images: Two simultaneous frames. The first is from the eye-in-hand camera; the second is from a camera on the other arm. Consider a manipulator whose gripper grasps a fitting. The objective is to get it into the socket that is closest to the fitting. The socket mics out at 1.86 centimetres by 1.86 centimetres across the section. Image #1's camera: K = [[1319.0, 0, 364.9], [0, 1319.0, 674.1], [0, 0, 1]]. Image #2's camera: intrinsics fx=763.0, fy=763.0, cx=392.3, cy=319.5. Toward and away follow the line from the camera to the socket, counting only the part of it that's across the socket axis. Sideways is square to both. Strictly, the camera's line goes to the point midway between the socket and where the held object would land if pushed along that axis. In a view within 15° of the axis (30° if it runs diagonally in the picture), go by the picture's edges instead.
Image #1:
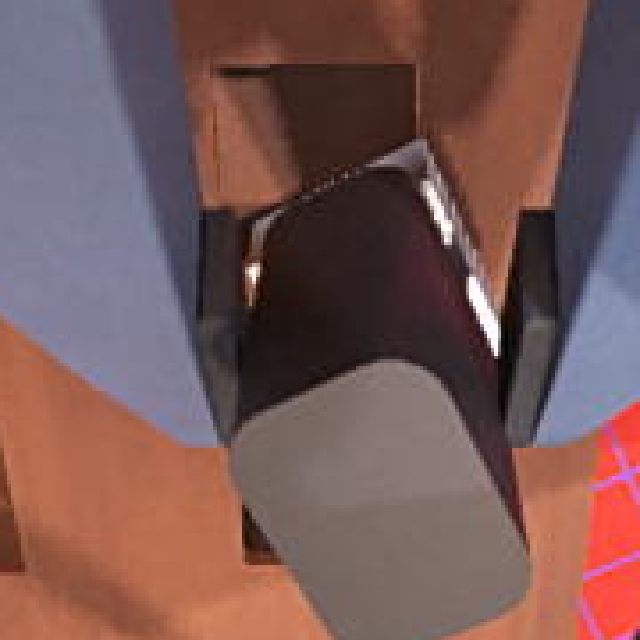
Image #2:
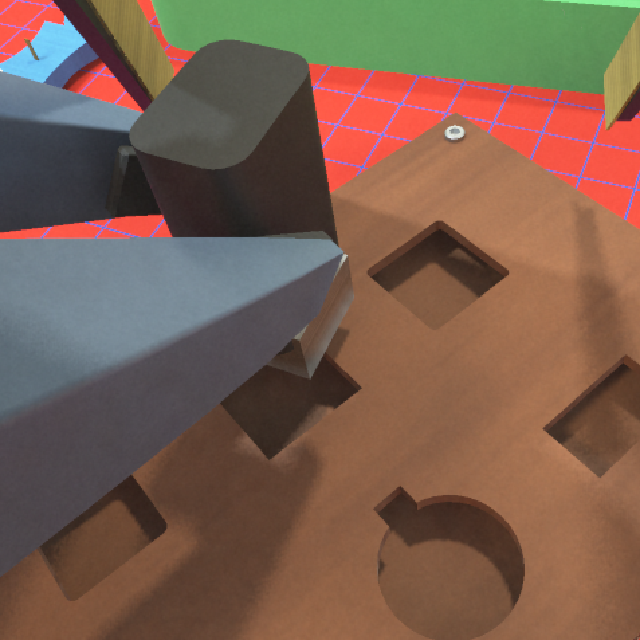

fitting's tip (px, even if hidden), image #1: (379, 260)
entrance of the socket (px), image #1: (317, 171)
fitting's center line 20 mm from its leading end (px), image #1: (381, 353)
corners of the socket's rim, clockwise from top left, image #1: (209, 65), (419, 63), (414, 267), (223, 270)
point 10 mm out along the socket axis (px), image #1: (318, 208)
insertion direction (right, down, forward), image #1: [-0.04, -0.62, 0.78]
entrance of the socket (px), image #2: (282, 386)
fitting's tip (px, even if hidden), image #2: (287, 324)
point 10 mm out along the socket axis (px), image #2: (269, 352)
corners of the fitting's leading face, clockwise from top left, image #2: (267, 275), (351, 301), (309, 379), (221, 349)
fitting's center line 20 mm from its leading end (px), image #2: (264, 245)
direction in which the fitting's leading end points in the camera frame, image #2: [0.05, 0.57, 0.82]
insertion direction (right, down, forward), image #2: [0.08, 0.59, 0.80]
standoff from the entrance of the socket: 5.5 mm
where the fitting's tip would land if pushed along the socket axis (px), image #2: (293, 344)
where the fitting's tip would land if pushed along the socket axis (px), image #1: (376, 238)
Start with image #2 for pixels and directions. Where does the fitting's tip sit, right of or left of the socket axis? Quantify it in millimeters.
4.0 mm right
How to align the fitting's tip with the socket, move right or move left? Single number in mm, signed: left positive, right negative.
4.0
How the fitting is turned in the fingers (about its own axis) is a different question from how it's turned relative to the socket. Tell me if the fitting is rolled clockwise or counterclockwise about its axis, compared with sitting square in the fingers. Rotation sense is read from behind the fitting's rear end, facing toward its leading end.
counterclockwise
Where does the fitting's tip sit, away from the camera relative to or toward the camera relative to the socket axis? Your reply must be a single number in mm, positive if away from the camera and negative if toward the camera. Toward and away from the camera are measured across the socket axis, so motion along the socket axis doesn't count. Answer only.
7.5
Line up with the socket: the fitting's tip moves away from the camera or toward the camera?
toward
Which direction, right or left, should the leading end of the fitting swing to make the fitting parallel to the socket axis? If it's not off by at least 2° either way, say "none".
none
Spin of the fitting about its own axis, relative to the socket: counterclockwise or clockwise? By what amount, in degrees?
26° counterclockwise
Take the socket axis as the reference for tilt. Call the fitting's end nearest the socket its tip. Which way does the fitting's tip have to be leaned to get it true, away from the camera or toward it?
Toward
